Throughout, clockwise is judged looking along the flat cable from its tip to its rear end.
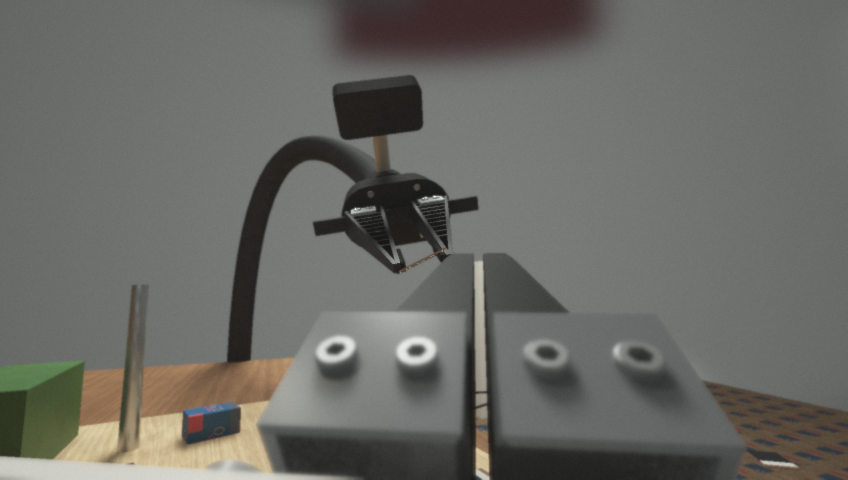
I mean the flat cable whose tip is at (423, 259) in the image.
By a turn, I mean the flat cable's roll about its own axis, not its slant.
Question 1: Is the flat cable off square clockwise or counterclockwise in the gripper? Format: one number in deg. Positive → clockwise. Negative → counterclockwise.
-17
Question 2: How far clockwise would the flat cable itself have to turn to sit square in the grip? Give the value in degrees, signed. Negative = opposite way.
17
